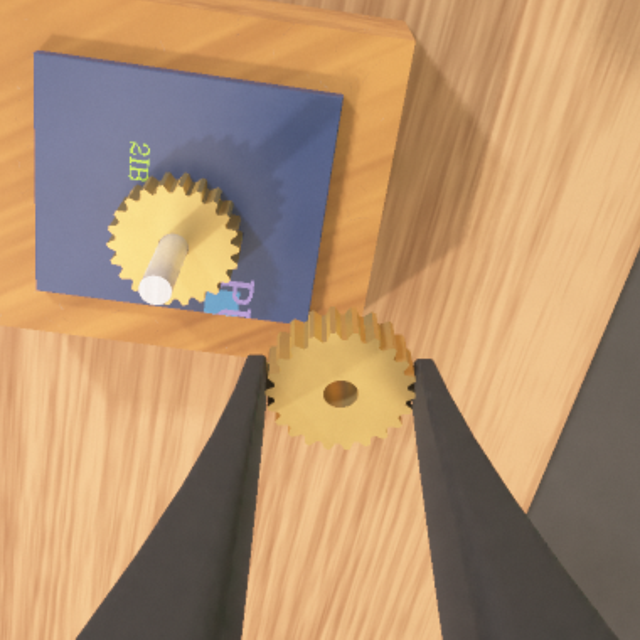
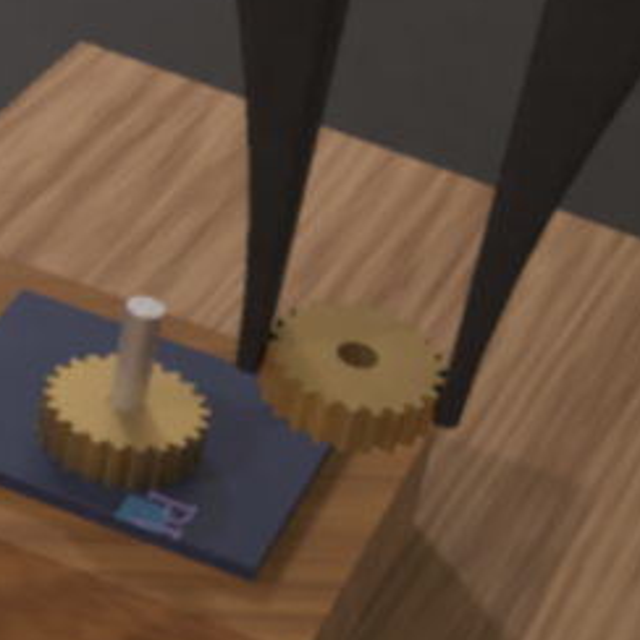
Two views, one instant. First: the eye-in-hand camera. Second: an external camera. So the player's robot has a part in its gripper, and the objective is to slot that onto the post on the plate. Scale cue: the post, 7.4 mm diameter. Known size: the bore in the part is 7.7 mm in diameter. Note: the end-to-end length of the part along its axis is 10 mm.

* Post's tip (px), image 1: [155, 290]
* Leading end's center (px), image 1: [339, 366]
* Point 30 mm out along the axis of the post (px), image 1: [123, 364]
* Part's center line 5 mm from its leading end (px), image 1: [340, 380]
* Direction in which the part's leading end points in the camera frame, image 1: [-0.01, -0.51, 0.86]
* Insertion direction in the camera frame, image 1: [0.02, -0.43, 0.90]
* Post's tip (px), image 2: [146, 307]
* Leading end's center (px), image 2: [346, 394]
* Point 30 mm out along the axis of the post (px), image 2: [172, 176]
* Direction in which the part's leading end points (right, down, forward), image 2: [-0.08, 0.82, 0.57]
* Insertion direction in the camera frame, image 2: [-0.09, 0.87, 0.49]
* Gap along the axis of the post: 4 mm
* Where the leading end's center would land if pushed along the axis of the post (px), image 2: [342, 410]
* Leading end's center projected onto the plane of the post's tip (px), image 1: [339, 357]
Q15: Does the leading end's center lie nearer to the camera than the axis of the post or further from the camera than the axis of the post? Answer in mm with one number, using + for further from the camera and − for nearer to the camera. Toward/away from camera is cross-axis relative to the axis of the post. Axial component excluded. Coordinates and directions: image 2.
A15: -20
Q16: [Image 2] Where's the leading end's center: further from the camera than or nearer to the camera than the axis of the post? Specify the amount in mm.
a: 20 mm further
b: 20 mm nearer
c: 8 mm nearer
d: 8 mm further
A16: b
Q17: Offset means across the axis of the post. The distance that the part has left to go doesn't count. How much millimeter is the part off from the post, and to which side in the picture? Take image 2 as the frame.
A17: 40 mm to the right
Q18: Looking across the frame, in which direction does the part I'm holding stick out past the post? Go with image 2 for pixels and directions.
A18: To the right.
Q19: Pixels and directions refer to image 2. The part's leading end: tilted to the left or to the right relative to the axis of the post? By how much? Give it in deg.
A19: 1.1 deg left
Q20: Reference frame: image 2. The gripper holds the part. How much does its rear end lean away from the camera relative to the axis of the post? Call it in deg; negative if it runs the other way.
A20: -5.3
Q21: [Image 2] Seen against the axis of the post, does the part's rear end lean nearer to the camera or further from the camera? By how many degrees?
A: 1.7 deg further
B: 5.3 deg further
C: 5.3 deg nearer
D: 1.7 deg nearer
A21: C
